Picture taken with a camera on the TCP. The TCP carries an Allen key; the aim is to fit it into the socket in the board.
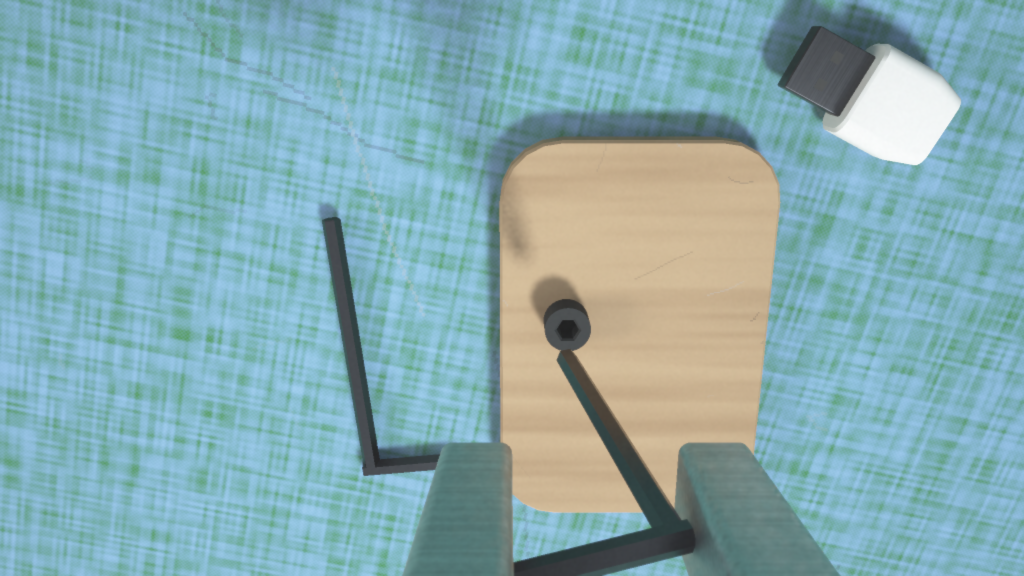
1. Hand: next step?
Tilt the Allen key's tail end 9° to the left, pivoting on its tip. Turn it 10° clockwise, as seen from its tail end. Shift the Allen key 1 mm to the right and 1 mm toward the viewer. Then guide it straight in.
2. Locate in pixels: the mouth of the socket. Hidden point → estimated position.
(567, 330)
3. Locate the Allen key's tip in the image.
(566, 357)
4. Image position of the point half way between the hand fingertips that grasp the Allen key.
(593, 490)
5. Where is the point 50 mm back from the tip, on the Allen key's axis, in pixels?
(658, 510)
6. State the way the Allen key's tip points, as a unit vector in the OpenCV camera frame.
[-0.16, -0.30, 0.94]
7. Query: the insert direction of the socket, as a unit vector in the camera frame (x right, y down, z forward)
[0.00, -0.31, 0.95]
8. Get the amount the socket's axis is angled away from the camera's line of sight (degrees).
21°
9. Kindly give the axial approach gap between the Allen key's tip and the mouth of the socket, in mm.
12 mm
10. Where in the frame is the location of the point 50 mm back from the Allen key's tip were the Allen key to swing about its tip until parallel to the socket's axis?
(593, 516)
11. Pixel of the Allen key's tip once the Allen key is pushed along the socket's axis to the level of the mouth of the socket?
(562, 334)
